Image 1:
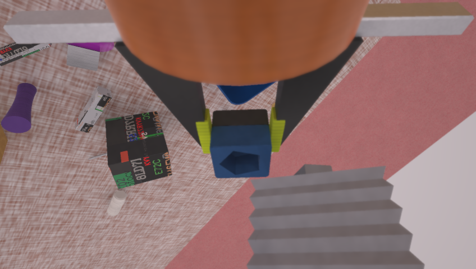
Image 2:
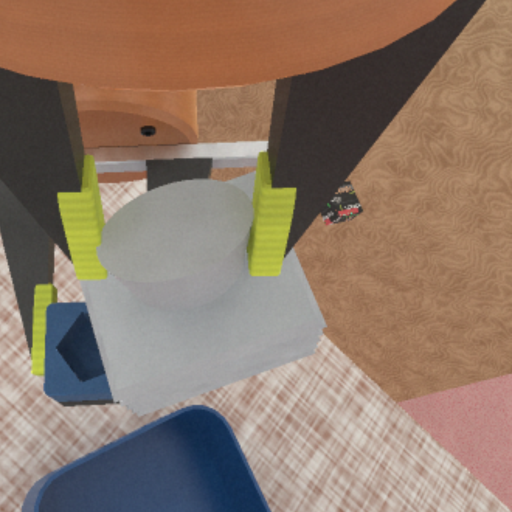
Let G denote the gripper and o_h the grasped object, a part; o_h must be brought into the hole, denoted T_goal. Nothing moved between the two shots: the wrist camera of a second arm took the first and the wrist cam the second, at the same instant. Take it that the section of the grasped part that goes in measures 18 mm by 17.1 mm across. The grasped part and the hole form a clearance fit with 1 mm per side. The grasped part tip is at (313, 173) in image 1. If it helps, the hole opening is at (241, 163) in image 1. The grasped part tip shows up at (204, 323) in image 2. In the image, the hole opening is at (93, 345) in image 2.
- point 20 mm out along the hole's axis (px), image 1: (242, 202)
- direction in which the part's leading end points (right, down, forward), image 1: [0.06, -0.75, 0.65]
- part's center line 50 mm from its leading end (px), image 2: (186, 267)
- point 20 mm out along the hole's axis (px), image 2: (81, 329)
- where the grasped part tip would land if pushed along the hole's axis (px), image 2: (204, 330)
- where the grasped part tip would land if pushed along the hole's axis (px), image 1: (309, 158)
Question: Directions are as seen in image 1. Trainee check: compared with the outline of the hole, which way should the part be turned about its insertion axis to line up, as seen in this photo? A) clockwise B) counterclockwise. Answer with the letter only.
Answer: A
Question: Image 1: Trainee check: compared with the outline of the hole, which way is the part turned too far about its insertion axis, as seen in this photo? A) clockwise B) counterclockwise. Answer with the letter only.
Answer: B
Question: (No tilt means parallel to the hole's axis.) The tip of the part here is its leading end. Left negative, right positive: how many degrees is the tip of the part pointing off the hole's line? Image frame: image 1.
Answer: 4°
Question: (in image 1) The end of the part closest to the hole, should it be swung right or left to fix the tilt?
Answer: It should be swung left.
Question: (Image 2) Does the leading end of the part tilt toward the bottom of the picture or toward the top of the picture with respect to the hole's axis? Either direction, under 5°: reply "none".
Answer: none
